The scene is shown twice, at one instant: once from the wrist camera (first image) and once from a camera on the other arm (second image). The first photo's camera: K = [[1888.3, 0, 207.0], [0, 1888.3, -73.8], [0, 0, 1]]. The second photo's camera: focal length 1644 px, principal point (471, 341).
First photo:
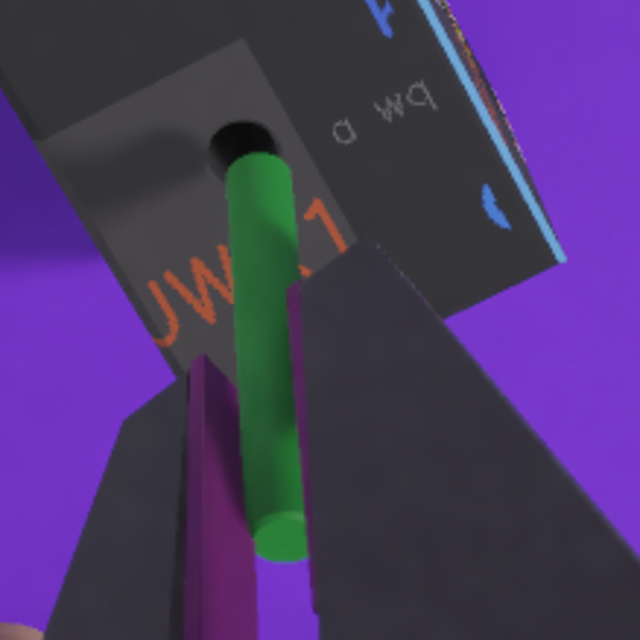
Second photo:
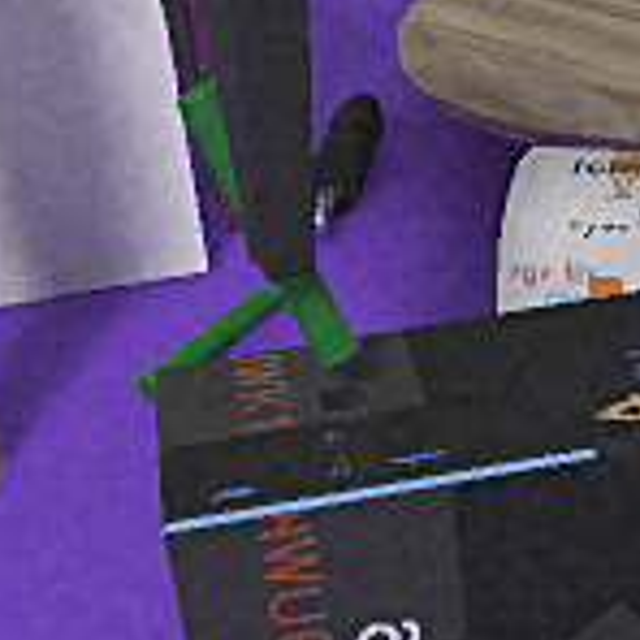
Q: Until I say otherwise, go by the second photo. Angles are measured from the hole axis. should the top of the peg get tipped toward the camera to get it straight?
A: yes
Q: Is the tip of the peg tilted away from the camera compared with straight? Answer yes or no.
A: no
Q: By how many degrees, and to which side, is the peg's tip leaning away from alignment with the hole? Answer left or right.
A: 19 degrees, right
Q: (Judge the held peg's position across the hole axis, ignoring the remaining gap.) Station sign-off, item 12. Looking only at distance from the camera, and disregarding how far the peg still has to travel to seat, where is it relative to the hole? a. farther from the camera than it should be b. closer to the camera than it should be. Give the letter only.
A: b
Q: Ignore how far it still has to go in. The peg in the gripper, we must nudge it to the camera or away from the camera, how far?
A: Away from the camera, 1.2 mm.
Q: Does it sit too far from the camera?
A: No.
